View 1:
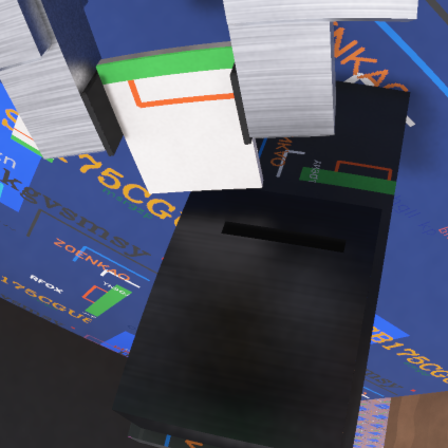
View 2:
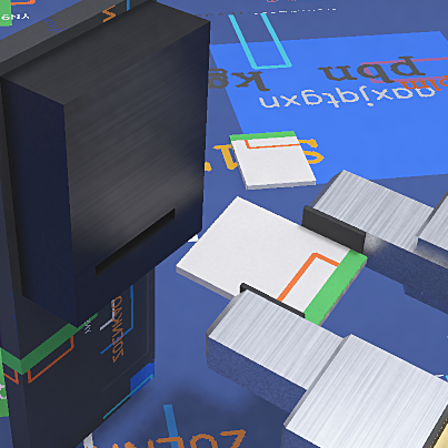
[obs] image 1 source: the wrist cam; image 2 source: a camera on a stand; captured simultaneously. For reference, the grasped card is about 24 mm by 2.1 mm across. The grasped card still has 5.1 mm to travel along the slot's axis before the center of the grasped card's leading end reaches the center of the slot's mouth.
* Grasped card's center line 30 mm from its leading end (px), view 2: (331, 293)
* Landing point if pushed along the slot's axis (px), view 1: (209, 202)
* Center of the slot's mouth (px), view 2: (136, 241)
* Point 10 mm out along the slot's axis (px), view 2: (175, 261)
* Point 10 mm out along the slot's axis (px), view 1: (279, 205)
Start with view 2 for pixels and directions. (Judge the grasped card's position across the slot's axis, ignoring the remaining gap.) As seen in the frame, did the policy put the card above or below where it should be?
Above
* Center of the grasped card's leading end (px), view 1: (205, 187)
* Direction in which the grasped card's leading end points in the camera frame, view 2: [-0.82, -0.41, 0.40]
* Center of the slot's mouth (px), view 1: (282, 236)
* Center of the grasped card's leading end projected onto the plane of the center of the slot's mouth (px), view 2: (188, 223)
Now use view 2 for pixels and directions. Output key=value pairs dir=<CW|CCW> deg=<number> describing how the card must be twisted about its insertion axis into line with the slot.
dir=CW deg=9
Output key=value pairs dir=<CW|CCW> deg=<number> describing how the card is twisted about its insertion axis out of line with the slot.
dir=CCW deg=9
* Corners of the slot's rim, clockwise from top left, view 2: (95, 266), (174, 207), (174, 219), (95, 278)
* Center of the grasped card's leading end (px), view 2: (207, 232)
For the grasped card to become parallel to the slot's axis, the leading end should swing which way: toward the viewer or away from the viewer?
Away
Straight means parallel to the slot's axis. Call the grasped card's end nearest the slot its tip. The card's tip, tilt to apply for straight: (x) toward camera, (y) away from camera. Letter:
y
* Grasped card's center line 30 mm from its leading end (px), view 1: (165, 61)
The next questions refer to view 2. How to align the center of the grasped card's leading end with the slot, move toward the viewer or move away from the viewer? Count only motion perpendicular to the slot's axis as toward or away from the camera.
Toward
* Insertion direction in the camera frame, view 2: [-0.78, -0.39, 0.49]
